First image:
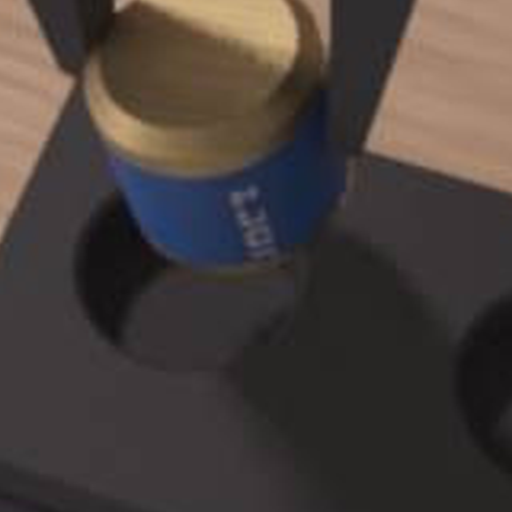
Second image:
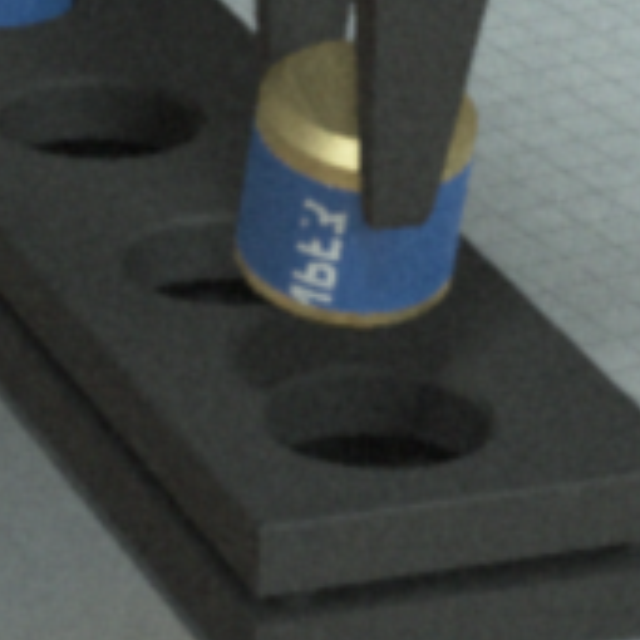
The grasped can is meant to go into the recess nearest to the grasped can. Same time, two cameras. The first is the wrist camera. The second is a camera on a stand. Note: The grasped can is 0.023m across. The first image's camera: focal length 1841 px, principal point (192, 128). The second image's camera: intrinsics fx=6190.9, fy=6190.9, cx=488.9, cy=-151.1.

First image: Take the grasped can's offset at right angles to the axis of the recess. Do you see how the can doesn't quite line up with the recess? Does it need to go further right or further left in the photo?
It needs to go further left.

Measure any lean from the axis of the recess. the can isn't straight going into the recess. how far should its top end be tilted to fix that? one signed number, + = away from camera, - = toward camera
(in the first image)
-3°

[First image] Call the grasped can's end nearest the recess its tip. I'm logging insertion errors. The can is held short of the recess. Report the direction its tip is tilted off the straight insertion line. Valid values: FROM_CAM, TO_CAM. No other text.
TO_CAM

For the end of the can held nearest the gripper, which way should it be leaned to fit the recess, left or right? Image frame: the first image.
right

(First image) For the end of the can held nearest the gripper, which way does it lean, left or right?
left

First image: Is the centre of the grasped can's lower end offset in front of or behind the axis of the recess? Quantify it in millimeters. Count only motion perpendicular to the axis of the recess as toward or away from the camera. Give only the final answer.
behind, 1.2 mm

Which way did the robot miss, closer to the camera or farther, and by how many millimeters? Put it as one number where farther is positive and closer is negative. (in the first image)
+1.2 mm

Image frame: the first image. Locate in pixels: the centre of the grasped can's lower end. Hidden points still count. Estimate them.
(245, 190)

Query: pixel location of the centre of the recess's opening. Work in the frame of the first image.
(189, 267)

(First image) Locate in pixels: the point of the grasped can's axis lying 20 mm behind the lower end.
(204, 71)

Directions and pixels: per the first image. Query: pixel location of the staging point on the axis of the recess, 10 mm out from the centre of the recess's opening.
(190, 221)

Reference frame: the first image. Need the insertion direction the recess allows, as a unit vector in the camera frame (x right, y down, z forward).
[-0.01, 0.55, 0.84]

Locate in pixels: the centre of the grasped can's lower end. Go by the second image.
(340, 274)

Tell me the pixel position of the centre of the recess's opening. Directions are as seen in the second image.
(377, 416)

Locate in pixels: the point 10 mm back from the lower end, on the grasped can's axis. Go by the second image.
(353, 197)

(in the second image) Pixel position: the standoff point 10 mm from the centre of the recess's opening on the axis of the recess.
(381, 330)

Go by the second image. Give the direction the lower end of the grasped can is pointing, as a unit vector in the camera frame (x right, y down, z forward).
[-0.15, 0.84, 0.52]

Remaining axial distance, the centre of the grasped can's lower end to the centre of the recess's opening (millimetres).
14.6 mm

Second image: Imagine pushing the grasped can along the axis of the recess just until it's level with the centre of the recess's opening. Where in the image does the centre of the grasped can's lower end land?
(334, 400)

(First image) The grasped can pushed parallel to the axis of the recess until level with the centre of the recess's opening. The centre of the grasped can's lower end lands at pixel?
(241, 259)

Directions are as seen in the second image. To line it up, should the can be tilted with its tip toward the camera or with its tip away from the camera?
Tilt it 12° with its tip toward the camera.

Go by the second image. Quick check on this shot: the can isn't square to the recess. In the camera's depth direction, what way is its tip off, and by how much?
Away from the camera, 12°
